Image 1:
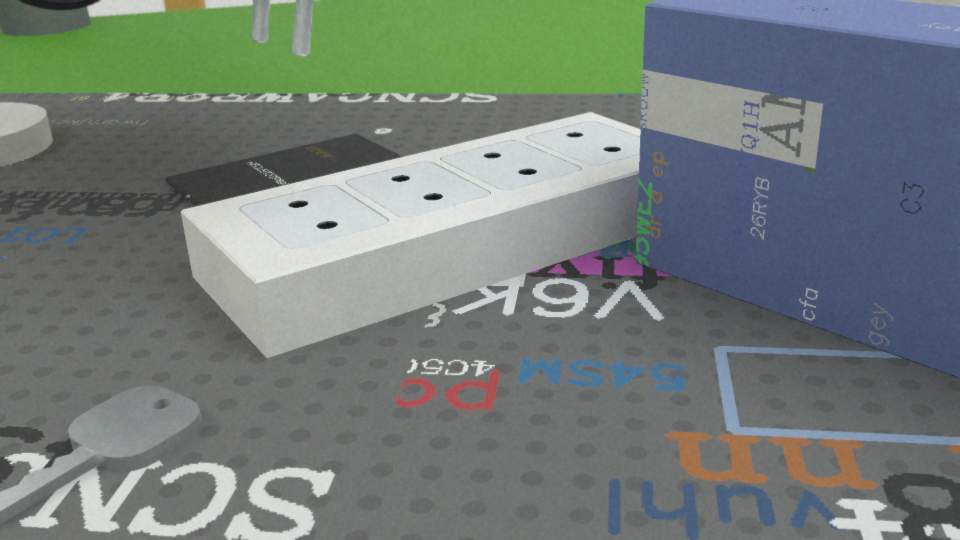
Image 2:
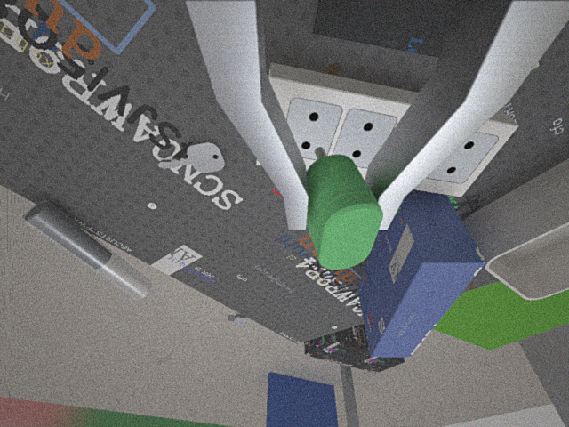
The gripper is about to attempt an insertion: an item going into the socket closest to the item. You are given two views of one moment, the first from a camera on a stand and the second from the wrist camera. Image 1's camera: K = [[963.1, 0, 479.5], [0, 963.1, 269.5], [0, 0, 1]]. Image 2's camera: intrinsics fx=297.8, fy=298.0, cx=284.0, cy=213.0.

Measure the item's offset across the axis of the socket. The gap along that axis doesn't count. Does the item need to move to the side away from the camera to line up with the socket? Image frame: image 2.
Yes
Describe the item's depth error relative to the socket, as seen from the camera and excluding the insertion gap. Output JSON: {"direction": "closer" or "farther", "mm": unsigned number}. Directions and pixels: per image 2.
{"direction": "closer", "mm": 6.4}
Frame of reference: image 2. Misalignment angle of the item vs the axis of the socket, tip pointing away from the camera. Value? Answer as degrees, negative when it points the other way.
-4
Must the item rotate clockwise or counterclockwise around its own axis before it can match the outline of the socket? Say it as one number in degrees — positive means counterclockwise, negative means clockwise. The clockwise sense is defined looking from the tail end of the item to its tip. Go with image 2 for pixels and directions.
-11
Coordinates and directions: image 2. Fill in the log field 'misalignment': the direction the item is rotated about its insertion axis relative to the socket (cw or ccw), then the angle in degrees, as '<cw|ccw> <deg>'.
ccw 11
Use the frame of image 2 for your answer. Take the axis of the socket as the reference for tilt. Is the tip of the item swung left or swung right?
It's swung left.
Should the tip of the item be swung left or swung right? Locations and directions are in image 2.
It should be swung right.
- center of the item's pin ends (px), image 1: [279, 47]
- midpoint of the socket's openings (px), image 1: [312, 214]
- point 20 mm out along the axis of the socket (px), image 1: [303, 144]
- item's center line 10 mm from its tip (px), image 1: [282, 8]
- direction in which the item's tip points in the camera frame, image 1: [-0.14, 0.93, 0.33]
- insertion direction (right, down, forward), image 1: [0.04, 0.90, 0.43]
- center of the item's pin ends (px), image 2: [316, 167]
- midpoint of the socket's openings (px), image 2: [309, 131]
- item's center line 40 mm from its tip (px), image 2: [345, 231]
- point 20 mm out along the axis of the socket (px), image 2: [312, 150]
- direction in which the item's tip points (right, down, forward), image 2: [-0.20, -0.72, 0.67]
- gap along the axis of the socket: 4.46 cm
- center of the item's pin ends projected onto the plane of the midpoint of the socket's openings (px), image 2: [310, 121]
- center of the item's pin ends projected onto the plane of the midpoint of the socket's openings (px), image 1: [299, 208]
